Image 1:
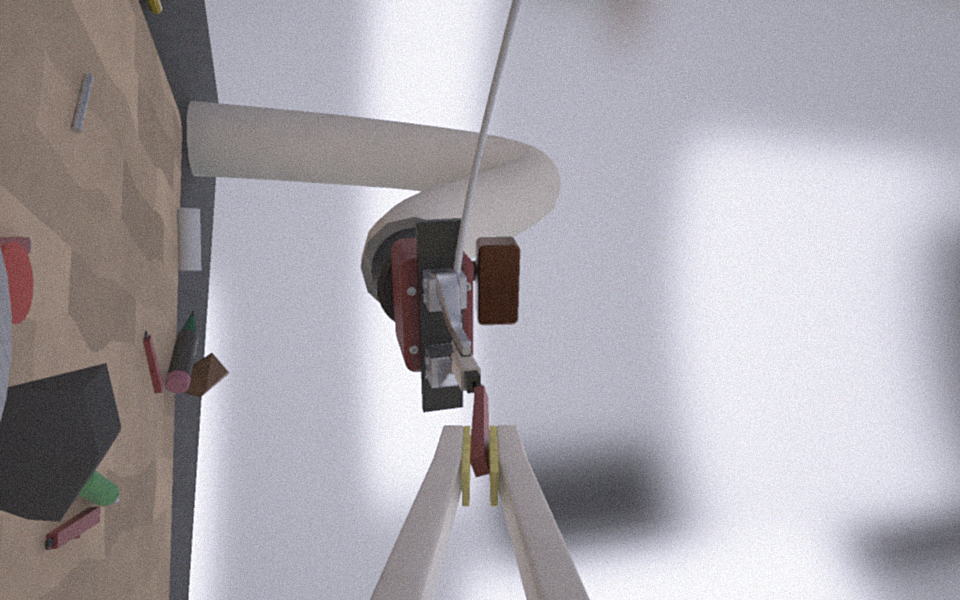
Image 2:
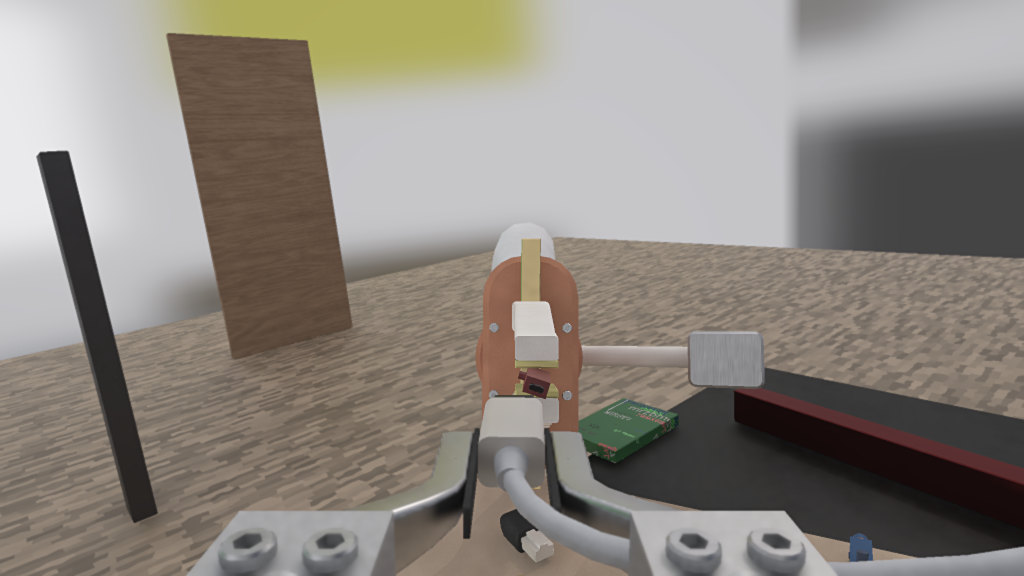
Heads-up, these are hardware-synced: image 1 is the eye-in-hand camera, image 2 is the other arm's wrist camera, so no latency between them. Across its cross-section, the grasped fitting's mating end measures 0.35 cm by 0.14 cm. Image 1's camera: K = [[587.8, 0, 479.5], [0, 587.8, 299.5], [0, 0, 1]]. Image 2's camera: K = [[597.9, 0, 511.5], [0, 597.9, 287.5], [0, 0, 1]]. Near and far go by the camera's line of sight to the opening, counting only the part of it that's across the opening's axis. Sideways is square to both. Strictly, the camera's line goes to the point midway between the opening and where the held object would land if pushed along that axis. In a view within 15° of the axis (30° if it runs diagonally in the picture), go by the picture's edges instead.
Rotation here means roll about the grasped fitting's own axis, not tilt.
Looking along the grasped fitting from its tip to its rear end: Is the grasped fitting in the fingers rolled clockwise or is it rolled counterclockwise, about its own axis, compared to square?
Clockwise
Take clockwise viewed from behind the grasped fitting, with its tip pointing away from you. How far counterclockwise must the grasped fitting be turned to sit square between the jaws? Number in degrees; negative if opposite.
-18
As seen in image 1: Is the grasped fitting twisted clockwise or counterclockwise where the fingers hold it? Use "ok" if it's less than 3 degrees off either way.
Counterclockwise
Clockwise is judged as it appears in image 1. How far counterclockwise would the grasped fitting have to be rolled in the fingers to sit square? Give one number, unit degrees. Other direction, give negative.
-18
